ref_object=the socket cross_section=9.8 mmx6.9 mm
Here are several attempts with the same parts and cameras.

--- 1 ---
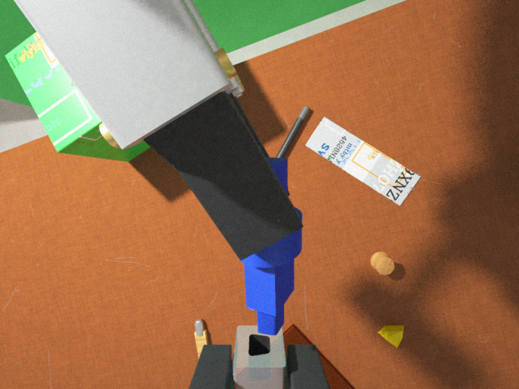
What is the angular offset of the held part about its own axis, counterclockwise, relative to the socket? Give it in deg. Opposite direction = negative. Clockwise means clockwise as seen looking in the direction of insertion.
-27
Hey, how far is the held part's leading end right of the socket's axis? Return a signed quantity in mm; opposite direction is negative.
3.9
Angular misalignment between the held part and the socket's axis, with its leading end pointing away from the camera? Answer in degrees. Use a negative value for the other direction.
1
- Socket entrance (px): (259, 344)
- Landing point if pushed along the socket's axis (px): (271, 355)
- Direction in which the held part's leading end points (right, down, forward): [0.03, 0.96, 0.29]

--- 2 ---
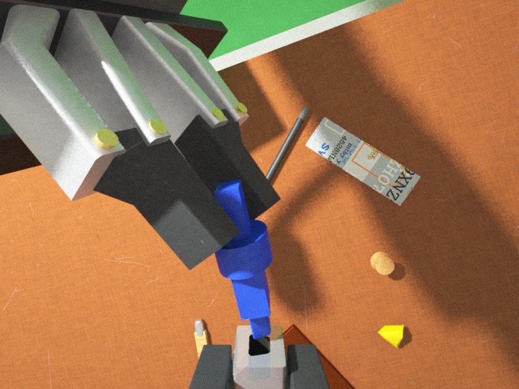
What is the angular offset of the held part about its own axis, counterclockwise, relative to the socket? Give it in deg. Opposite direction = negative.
0
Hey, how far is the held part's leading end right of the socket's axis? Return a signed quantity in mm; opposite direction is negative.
0.9
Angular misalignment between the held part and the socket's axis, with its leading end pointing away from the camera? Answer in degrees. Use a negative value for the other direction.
0
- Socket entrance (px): (259, 344)
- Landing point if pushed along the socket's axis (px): (262, 336)
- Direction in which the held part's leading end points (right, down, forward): [0.20, 0.94, 0.27]

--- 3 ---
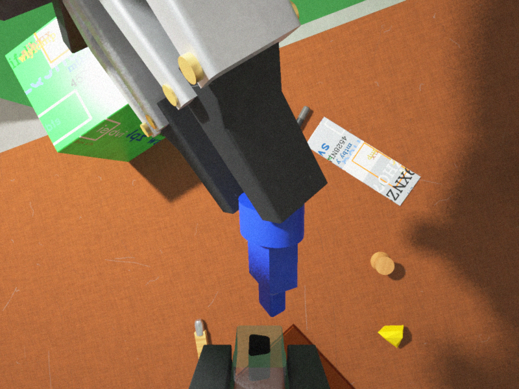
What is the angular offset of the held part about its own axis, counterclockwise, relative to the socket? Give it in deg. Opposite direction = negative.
26
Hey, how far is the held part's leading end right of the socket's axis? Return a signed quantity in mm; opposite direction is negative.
4.2
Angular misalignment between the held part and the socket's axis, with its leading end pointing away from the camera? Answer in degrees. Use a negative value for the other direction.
2
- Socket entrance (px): (259, 344)
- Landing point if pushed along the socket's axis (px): (272, 345)
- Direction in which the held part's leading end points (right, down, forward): [0.03, 0.95, 0.31]

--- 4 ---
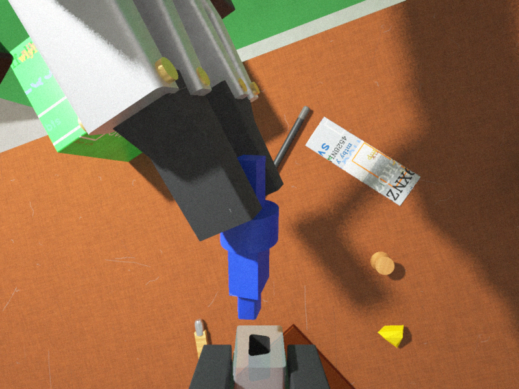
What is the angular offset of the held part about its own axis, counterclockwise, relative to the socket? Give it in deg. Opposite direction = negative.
-15
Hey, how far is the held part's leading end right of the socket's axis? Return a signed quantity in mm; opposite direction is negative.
-3.0
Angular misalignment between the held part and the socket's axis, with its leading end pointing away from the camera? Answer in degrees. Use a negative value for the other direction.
-1
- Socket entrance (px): (259, 344)
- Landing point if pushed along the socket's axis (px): (250, 338)
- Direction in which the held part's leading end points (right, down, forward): [0.00, 0.97, 0.26]

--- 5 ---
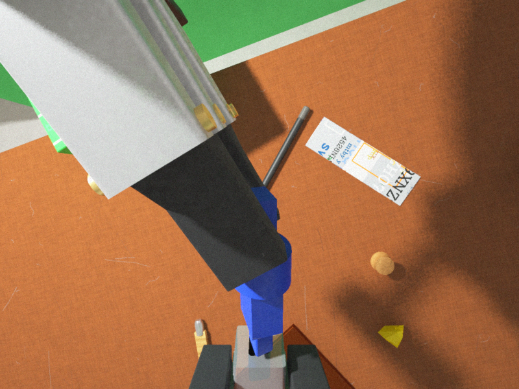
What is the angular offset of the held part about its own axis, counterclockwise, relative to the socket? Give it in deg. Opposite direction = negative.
17
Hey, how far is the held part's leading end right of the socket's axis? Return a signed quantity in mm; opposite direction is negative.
0.6
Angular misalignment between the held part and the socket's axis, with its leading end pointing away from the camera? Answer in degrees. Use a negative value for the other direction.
5
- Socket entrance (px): (259, 344)
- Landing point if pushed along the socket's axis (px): (261, 351)
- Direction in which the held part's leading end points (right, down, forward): [0.02, 0.93, 0.36]

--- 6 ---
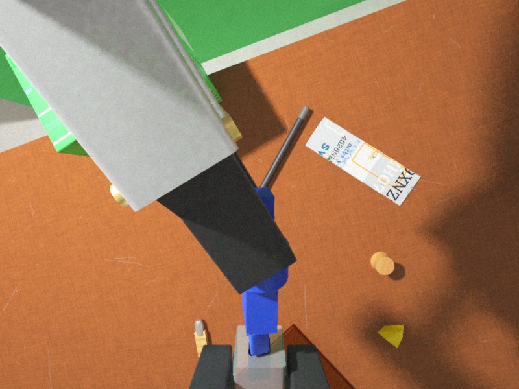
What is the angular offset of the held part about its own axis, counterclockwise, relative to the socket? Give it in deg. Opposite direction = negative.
8
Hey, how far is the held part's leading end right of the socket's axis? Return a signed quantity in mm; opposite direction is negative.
-0.3
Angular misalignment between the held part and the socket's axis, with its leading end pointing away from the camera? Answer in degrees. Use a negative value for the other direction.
0
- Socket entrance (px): (259, 344)
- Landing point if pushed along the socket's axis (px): (258, 348)
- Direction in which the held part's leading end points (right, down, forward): [0.00, 0.96, 0.27]

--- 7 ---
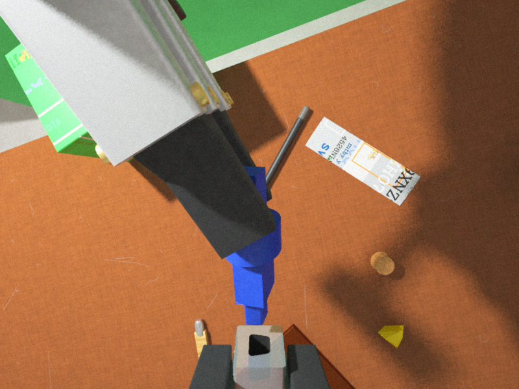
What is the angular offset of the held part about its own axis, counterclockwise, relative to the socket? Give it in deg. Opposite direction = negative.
-16
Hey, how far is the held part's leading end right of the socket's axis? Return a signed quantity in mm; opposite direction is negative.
-0.7
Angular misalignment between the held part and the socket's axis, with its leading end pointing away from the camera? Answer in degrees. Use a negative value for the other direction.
3
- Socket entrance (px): (259, 344)
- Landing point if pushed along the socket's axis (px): (257, 333)
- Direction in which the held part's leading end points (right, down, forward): [0.04, 0.95, 0.32]

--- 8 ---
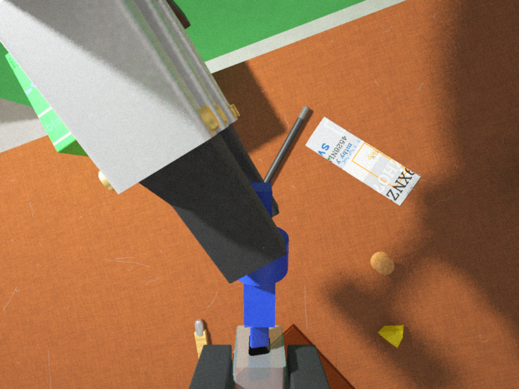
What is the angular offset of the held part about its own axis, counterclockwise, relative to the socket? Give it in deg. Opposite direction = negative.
0
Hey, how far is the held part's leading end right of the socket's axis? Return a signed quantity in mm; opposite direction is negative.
0.0
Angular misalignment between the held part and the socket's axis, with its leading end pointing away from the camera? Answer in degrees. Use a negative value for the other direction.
0
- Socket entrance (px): (259, 344)
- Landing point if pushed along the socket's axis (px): (259, 344)
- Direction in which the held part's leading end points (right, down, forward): [0.00, 0.96, 0.27]
